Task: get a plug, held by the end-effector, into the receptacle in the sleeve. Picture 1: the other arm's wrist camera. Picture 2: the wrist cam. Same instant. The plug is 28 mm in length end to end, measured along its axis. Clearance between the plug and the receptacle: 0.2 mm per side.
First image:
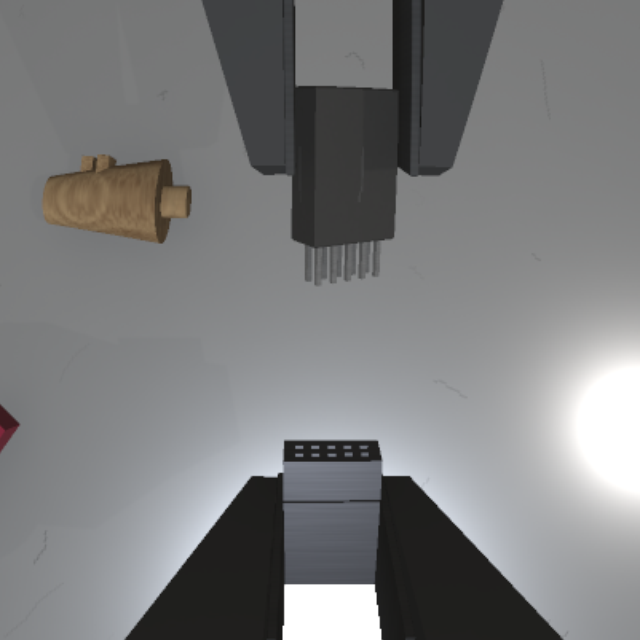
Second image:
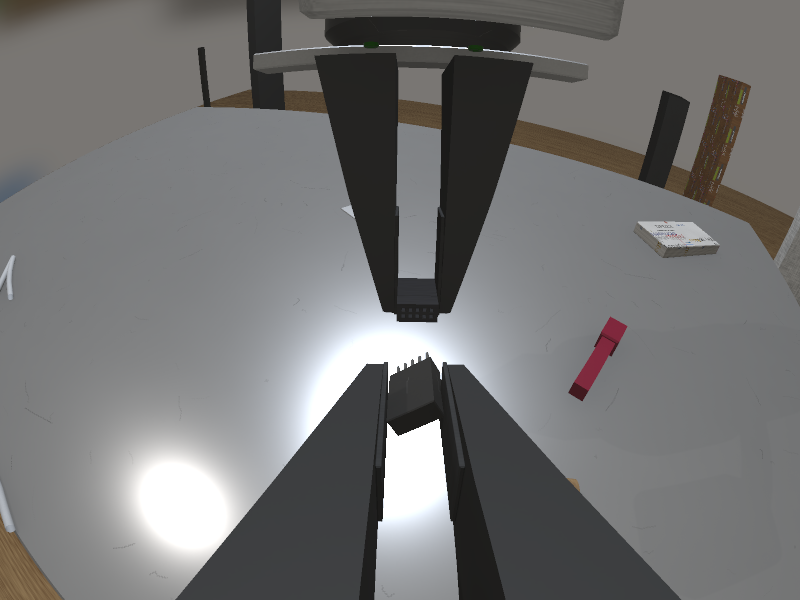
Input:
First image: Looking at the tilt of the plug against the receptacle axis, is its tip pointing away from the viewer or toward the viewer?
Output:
Away

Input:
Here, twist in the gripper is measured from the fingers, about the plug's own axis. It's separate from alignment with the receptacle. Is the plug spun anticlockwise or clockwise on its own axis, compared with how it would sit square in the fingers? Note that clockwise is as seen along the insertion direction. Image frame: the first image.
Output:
Anticlockwise

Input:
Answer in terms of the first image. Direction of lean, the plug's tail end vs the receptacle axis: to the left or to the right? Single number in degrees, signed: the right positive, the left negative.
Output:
+1

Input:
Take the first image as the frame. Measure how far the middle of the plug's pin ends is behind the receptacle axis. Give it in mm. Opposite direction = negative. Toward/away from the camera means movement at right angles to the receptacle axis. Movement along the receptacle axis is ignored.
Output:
+4

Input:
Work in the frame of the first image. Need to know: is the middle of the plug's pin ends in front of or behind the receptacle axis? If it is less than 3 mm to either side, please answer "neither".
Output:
Behind

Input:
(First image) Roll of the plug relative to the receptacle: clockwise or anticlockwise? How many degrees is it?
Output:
Anticlockwise, 31°
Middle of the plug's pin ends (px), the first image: (342, 278)
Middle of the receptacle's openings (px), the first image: (331, 450)
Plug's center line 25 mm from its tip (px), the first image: (346, 106)
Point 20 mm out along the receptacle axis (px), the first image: (334, 325)
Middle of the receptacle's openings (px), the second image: (417, 313)
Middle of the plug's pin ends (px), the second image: (414, 363)
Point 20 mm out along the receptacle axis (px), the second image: (418, 343)
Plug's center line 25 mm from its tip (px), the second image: (415, 413)
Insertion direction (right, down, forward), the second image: [0.02, -0.44, 0.90]
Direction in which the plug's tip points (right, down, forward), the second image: [0.02, -0.37, 0.93]
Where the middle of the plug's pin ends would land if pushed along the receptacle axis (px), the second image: (413, 321)
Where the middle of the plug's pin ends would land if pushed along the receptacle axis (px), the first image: (339, 440)
